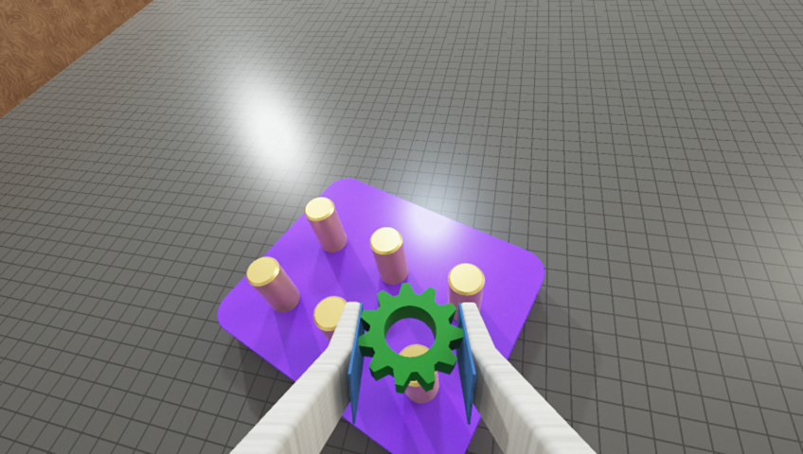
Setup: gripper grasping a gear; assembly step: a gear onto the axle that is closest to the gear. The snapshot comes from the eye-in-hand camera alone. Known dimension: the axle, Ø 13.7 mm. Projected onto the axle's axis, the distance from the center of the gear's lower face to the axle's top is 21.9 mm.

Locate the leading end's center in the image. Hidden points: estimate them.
(409, 341)

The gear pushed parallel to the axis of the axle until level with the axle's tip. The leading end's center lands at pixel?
(415, 364)

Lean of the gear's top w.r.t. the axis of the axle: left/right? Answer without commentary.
right

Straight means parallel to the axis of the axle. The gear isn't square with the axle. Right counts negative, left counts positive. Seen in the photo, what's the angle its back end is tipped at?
-5.5°

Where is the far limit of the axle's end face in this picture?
(411, 346)

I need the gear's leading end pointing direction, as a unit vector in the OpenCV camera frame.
[0.01, 0.59, 0.81]

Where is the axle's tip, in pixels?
(415, 364)

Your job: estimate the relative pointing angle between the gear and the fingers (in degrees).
62.3°

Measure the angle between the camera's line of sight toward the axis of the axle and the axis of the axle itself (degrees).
16.3°

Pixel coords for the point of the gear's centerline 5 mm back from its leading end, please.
(410, 335)
